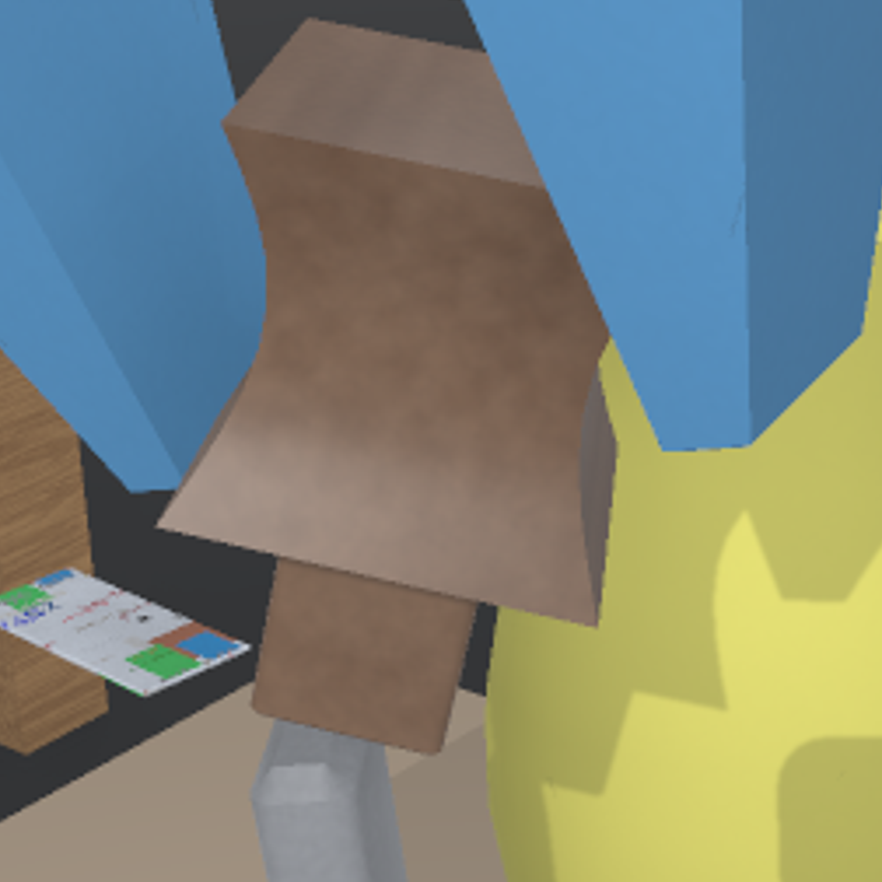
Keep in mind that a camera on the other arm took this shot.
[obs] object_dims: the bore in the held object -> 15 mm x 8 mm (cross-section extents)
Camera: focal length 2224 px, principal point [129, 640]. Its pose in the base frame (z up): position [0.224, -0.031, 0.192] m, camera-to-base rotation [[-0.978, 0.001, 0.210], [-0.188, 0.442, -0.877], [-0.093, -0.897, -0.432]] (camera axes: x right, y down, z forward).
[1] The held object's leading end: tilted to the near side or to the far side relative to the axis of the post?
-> far side

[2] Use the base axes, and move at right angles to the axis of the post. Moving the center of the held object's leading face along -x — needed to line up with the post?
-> no

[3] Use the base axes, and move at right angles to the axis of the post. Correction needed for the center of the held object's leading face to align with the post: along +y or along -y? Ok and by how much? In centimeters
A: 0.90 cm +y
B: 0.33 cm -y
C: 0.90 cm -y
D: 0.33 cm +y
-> D

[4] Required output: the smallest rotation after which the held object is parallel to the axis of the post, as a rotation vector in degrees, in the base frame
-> [0, 20, 0]

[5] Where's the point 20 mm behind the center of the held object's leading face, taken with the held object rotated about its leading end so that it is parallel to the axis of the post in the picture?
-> [314, 377]

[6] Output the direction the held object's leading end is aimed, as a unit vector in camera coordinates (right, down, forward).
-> [-0.14, 0.87, 0.47]

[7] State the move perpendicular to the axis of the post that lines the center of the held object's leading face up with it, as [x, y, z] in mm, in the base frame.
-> [3.5, 3.3, -0.4]

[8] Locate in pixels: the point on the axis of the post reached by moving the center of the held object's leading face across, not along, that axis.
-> [305, 696]

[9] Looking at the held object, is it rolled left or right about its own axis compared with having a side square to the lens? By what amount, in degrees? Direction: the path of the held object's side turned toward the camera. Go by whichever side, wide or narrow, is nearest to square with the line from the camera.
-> 2° left

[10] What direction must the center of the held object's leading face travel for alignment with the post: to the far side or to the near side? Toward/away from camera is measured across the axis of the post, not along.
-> near side

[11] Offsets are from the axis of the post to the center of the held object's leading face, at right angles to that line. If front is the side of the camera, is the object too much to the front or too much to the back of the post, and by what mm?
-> Too much to the back, 2.6 mm.

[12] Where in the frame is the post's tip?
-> [311, 725]

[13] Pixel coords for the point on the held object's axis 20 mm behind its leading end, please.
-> [426, 382]

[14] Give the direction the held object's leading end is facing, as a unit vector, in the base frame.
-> [0.23, 0.00, -0.97]

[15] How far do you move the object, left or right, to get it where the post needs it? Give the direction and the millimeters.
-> 4.1 mm left

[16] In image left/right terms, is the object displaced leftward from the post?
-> No

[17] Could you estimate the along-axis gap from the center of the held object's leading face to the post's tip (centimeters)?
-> 0.21

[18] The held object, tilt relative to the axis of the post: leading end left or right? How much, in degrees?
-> 19° left

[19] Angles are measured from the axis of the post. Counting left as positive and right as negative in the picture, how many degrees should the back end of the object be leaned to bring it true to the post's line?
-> 19°

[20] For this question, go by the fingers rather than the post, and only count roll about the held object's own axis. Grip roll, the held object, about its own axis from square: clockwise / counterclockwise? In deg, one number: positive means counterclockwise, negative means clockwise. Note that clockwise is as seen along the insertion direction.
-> 31

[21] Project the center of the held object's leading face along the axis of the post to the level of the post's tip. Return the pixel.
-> [369, 696]

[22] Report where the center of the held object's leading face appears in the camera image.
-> [364, 667]
